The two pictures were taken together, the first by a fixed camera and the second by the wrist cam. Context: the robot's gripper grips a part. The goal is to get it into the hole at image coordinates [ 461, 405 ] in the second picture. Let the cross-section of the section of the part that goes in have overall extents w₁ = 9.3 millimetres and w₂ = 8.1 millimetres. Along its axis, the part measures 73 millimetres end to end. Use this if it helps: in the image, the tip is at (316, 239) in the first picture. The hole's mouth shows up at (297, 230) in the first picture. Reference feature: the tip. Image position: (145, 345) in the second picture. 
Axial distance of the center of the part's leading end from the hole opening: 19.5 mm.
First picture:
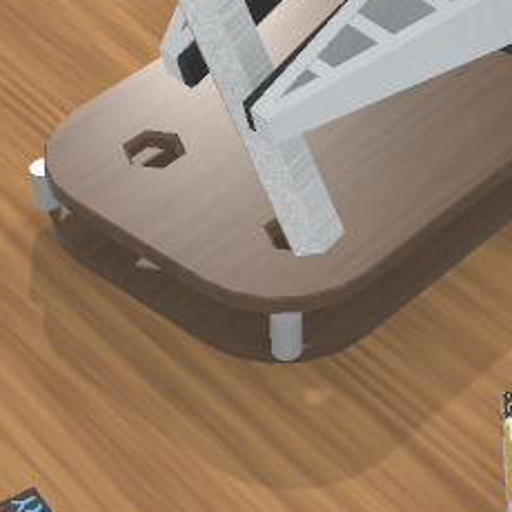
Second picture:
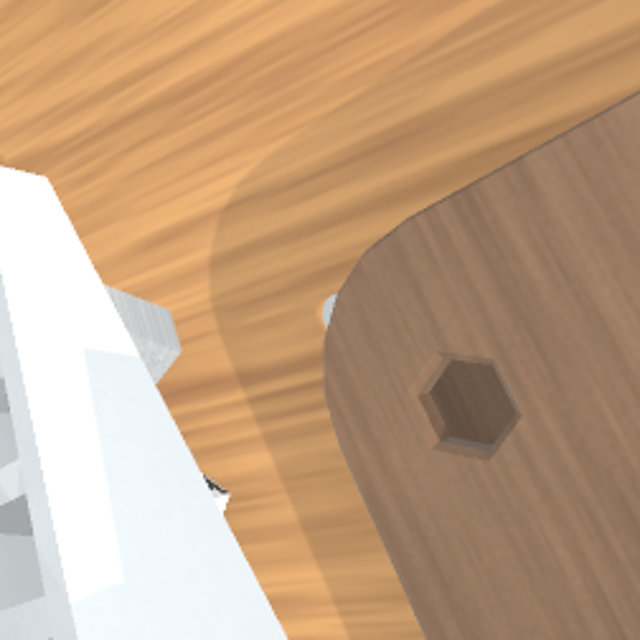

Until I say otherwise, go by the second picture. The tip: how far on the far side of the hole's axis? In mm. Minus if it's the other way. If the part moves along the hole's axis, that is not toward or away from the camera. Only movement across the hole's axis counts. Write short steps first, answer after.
The second picture: tip at (145, 345), hole at (461, 405)
The first picture: tip at (316, 239), hole at (297, 230)
Let g be the gap along the axis, d the offset away from the second picture's camera, and s the offset downward in the second picture
s ≈ -13.2 mm
In the second picture it looks 26.6 mm out along the axis: 0.47 g + 0.88 d + 0.1 s = 26.6
In the first picture it looks -1.3 mm out along the axis: 0.76 g - 0.51 d + 0.4 s = -1.3
Solving: g = 19.5 mm, d = 21.3 mm
Final answer: 21.3
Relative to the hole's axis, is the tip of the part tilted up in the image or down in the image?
Down
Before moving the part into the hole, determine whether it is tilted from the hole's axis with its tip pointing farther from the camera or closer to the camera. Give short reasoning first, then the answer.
Tip at (145, 345)
10 mm back along its center line: (94, 328)
If it were straight, that would be at (79, 357)
The difference has a component of 17.6 px closer to the camera
At about 7.18 px/mm, that's 17.6 / 7.18 = 2.5 mm
Its back end leans asin(2.5 / 10) = 14° that way, so its tip points farther from the camera
Final answer: Farther
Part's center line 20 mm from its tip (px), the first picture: (270, 135)
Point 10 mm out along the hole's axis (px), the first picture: (297, 184)
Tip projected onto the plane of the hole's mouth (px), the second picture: (255, 326)
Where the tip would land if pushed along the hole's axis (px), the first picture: (316, 334)
